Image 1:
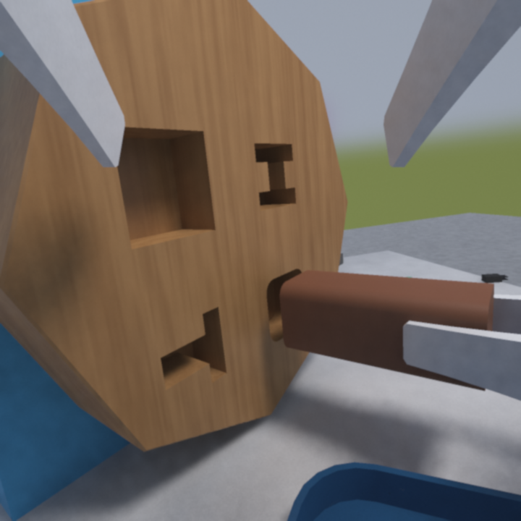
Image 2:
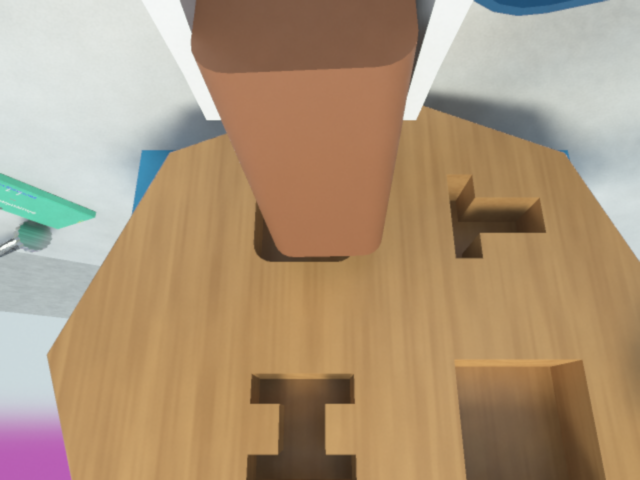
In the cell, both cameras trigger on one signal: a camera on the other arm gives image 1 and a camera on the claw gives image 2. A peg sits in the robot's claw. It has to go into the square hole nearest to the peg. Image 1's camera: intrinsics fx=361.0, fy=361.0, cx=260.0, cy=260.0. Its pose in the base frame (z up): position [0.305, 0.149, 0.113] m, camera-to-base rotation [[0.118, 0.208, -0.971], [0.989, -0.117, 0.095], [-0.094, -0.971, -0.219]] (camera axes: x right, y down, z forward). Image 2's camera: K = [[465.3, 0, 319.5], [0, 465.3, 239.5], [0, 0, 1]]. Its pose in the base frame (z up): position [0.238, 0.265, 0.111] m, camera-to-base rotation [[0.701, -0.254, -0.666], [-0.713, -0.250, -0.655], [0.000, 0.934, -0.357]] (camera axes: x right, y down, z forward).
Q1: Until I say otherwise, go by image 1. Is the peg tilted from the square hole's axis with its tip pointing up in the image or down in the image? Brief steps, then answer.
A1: Tip at (299, 307)
30 mm back along its center line: (364, 316)
If it were straight, that would be at (362, 318)
The difference has a component of 2.0 px up in the image
At about 2.51 px/mm, that's 2.0 / 2.51 = 0.8 mm
Its rear end leans asin(0.8 / 30) = 2° that way, so its tip points down in the image
Answer: down
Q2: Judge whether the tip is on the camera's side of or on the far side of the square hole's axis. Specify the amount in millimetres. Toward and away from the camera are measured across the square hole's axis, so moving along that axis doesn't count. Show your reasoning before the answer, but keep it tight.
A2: Image 1: tip at (299, 307), square hole at (287, 304)
Image 2: tip at (327, 206), square hole at (304, 214)
Let g be the gap along the axis, d the offset away from image 1's camera, and s the offset downward in image 1
s ≈ 0.6 mm
In image 1 it looks 5.4 mm out along the axis: 0.83 g + 0.55 d = 5.4
In image 2 it looks 6.6 mm across the axis (right is positive): -0.88 d + 0.48 s = 6.6
Solving: g = 11.3 mm, d = -7.2 mm
Answer: 7.2 mm to the camera's side
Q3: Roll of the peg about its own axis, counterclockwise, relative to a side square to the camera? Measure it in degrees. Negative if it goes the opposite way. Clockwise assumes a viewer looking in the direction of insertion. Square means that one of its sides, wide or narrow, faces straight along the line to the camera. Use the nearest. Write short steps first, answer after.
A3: Across its tip, its midline runs from (296, 275) to (301, 338)
Square to the camera, that would run from (303, 274) to (294, 340)
So it's rolled about 23° counterclockwise
Answer: 23
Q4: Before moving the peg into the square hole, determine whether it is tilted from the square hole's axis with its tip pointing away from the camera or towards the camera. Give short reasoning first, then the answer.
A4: If it were straight, the peg would be seen about 58° from end-on
It's seen about 61° from end-on
Its rear end leans 61 - 58 = 3° away from the camera, so its tip points towards the camera
Answer: towards
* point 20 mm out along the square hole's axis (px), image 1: (323, 310)
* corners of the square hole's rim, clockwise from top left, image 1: (265, 282), (302, 266), (306, 322), (271, 345)
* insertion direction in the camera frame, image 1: [-0.78, -0.07, 0.63]
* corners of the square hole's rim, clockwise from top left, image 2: (257, 171), (353, 171), (355, 262), (252, 262)
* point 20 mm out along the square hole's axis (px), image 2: (302, 184)
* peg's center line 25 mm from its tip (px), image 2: (322, 161)
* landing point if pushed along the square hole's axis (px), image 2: (327, 222)
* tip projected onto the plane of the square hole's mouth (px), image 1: (278, 303)
